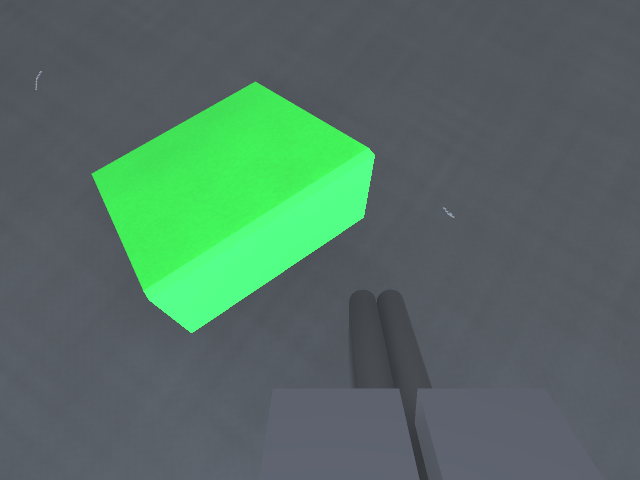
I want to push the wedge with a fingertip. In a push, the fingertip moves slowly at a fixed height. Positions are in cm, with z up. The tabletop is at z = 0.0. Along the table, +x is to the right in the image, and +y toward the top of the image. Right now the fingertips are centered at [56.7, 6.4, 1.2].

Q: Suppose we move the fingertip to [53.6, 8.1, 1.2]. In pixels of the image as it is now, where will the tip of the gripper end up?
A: [223, 251]

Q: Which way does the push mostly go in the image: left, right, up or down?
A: left

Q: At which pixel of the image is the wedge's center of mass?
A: [234, 199]

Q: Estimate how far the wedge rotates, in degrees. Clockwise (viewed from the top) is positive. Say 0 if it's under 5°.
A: 20

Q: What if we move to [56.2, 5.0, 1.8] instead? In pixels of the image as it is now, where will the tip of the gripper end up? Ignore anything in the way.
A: [348, 401]
